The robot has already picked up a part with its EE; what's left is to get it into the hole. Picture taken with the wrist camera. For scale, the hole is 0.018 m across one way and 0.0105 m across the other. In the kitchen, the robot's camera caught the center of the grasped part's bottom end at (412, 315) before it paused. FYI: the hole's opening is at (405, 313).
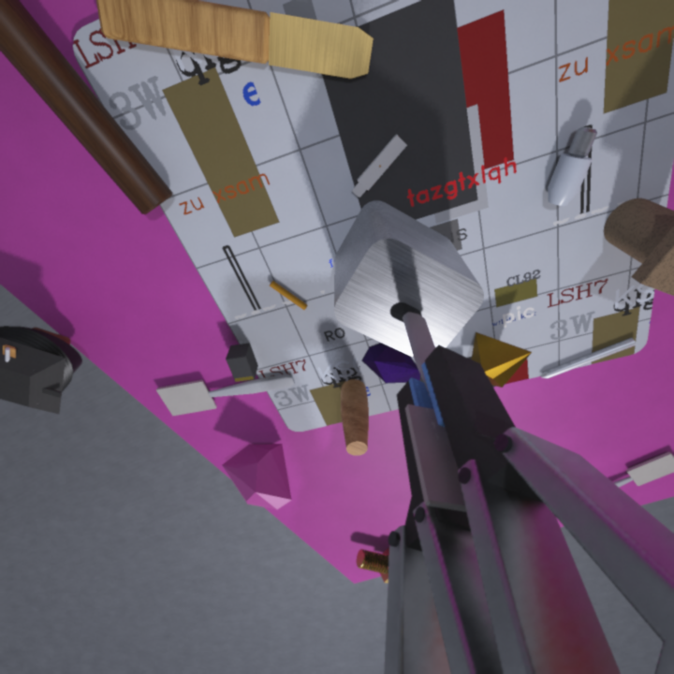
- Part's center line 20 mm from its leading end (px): (419, 336)
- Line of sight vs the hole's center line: 32 degrees
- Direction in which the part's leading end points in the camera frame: [0.00, -0.56, 0.83]

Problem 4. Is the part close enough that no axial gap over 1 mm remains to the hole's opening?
Yes
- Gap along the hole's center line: 0.2 mm
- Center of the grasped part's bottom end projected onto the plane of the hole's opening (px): (412, 315)

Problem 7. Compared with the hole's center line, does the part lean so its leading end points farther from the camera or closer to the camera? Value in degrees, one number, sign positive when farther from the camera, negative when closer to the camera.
0

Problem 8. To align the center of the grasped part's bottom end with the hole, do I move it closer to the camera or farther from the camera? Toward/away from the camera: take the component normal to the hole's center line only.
Closer

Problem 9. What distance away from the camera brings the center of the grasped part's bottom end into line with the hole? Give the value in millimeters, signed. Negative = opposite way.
-2.1

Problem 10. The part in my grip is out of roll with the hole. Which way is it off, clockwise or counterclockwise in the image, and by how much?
Counterclockwise, by 13°.

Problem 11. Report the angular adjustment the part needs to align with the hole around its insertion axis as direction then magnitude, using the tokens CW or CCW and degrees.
CW 13

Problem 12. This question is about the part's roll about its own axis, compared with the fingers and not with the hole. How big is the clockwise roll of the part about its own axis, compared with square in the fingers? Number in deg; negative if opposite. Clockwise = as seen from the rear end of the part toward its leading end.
-13
